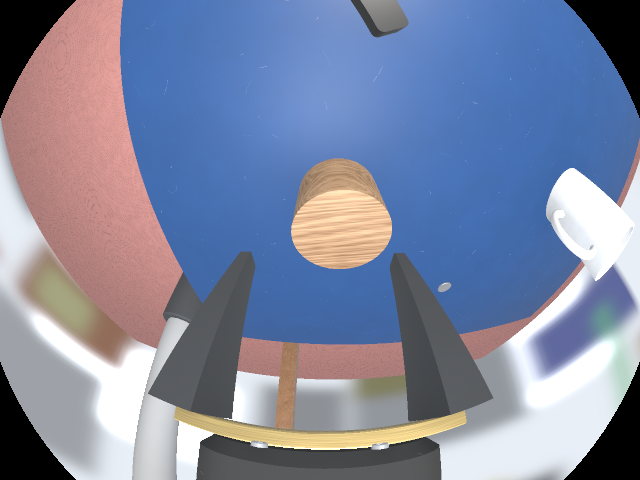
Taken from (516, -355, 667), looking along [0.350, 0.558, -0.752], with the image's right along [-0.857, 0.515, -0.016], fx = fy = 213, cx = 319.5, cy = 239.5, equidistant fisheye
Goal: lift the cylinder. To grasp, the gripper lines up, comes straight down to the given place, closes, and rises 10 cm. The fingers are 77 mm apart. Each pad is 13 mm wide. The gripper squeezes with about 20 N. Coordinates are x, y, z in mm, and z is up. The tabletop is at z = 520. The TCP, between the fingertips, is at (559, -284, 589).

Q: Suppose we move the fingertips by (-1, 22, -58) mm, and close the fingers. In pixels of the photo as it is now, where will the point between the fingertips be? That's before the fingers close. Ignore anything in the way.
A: (338, 222)

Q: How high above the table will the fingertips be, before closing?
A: 10 mm

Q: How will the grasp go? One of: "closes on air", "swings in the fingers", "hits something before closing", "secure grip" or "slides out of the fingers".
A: secure grip
